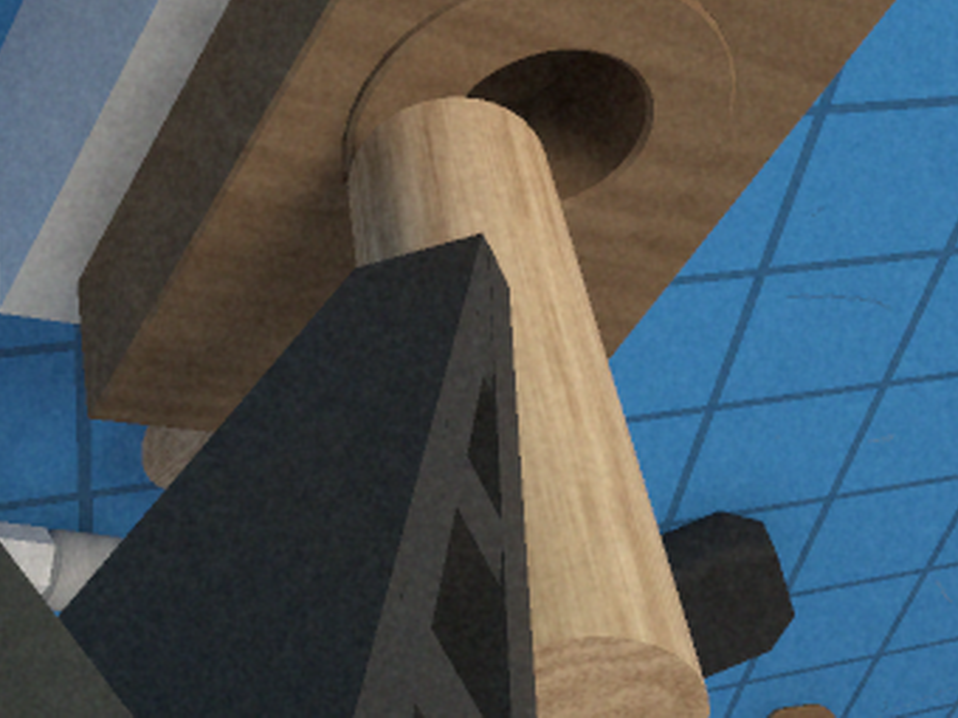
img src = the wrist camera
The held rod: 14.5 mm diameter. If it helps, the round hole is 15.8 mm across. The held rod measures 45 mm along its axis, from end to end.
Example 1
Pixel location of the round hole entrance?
x=547, y=136
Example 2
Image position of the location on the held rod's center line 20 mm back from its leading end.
x=487, y=371
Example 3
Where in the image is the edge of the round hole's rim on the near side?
x=522, y=63
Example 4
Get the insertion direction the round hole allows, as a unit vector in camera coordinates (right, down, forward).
[-0.29, -0.63, 0.72]
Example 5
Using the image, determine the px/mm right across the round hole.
13.5
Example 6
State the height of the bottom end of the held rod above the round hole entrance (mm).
1.6
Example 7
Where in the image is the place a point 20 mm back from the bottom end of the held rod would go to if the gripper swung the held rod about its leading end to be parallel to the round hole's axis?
x=522, y=401
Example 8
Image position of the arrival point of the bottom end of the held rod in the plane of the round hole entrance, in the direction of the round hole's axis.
x=443, y=166
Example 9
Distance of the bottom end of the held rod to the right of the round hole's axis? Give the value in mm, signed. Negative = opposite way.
-7.9
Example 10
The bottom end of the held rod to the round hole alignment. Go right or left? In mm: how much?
7.9 mm right
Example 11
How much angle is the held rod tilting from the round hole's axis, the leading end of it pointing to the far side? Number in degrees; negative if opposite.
11
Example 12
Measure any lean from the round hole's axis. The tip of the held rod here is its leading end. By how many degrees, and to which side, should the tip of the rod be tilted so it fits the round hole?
4° to the left
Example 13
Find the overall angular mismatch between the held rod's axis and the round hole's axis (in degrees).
11
